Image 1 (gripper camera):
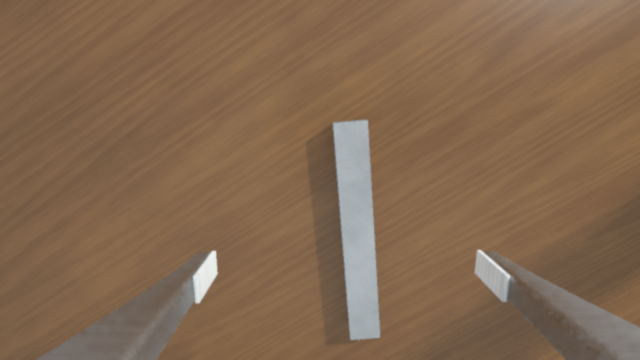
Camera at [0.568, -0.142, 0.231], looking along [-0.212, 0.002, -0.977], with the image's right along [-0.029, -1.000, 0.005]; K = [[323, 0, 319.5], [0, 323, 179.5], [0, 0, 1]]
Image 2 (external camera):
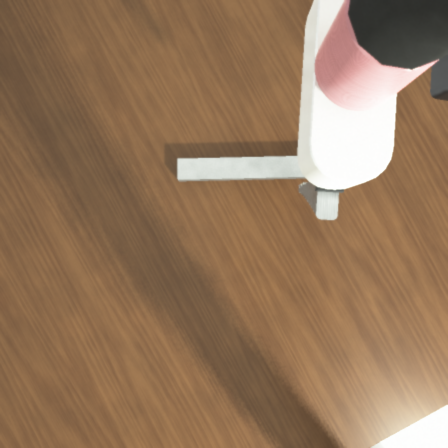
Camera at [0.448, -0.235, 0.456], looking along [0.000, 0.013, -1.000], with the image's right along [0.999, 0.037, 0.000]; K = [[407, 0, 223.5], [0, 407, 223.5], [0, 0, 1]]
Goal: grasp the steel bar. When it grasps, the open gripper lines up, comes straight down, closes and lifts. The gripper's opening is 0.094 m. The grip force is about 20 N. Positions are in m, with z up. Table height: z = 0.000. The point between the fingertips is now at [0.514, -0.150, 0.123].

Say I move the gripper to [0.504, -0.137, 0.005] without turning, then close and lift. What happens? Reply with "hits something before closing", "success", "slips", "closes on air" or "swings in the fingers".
swings in the fingers

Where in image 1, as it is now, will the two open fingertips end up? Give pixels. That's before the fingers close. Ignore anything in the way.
[249, 200] and [379, 200]

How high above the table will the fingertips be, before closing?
0.005 m
